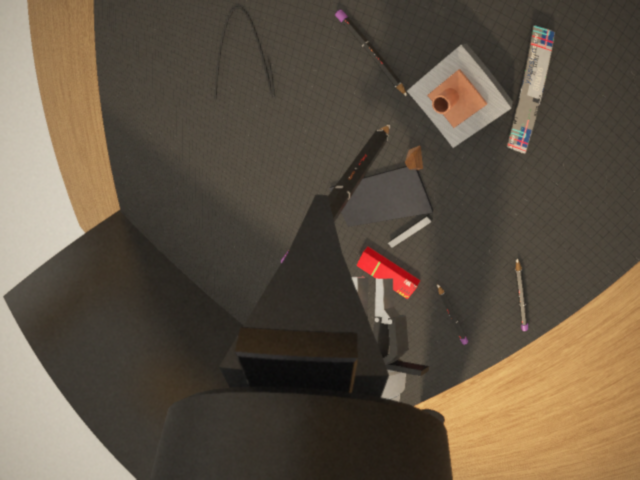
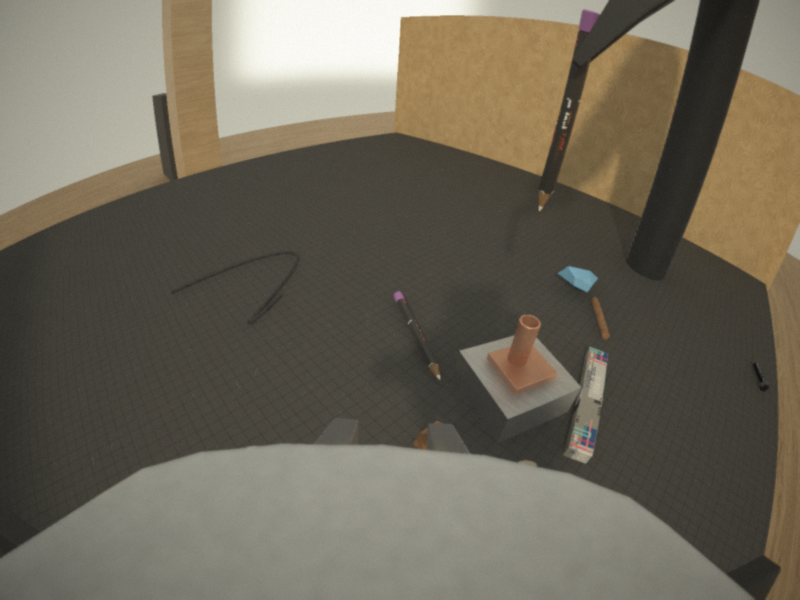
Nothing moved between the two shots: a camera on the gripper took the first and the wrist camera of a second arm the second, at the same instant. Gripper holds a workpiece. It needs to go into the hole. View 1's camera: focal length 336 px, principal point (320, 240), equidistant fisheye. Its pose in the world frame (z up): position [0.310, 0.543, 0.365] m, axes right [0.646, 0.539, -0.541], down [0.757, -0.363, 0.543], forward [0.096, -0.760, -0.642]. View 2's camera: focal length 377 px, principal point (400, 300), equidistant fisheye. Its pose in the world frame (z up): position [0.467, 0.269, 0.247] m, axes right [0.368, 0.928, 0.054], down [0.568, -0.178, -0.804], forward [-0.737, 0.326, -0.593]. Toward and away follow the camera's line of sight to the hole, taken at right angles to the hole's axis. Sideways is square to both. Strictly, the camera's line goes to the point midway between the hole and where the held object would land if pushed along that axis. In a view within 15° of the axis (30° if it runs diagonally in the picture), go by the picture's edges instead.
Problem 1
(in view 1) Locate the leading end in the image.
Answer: (388, 125)
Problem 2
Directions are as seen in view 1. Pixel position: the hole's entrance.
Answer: (440, 104)
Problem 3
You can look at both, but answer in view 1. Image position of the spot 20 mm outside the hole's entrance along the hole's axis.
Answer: (434, 109)
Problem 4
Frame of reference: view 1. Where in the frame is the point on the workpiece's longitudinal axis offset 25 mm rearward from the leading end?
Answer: (376, 143)
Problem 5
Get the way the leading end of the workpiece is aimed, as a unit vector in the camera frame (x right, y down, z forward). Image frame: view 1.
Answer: [0.46, -0.69, 0.56]
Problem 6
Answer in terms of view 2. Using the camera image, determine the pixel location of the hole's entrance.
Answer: (530, 321)
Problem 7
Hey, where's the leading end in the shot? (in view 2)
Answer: (539, 210)
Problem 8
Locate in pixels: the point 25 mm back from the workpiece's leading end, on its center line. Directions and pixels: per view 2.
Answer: (549, 176)
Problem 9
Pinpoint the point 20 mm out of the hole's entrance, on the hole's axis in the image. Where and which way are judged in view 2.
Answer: (537, 299)
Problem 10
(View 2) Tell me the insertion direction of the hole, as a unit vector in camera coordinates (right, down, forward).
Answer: [-0.05, 0.80, 0.59]
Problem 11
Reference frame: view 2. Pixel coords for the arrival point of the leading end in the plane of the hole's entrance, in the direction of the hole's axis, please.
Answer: (512, 314)
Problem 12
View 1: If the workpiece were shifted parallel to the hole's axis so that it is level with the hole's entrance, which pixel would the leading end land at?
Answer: (425, 99)
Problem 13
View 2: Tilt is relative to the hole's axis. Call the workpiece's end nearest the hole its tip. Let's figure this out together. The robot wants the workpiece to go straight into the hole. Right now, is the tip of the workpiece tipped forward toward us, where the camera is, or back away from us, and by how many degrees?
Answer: Back away from us, 10 degrees.
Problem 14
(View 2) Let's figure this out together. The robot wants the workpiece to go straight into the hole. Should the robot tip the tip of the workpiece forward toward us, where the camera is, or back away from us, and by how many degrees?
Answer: Forward toward us, 10 degrees.
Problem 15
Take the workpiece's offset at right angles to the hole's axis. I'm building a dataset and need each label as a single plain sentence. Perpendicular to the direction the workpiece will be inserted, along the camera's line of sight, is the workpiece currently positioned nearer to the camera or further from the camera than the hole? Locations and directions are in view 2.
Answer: It is positioned further from the camera.
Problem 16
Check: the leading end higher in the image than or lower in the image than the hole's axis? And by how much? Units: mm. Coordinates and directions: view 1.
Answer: 1.0 mm higher
